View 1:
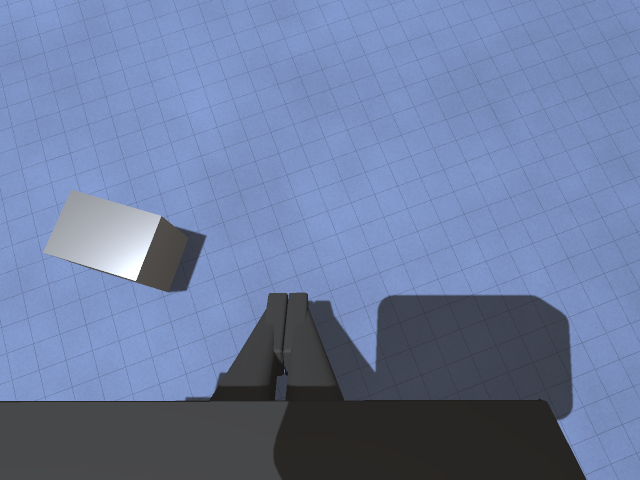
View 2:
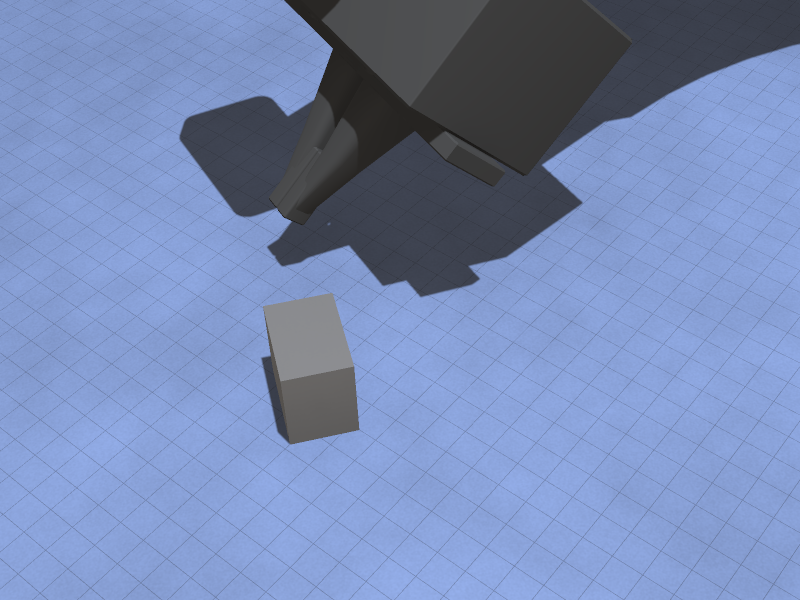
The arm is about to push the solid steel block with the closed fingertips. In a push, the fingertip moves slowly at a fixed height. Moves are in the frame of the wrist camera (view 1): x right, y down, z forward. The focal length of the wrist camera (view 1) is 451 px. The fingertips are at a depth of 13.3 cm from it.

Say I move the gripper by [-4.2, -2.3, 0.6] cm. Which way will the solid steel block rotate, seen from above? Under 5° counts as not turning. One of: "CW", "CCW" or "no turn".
CCW

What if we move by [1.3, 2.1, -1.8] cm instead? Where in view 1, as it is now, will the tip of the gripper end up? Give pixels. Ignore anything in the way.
[333, 396]

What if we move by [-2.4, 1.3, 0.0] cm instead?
[209, 349]

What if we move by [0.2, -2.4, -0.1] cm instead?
[296, 222]
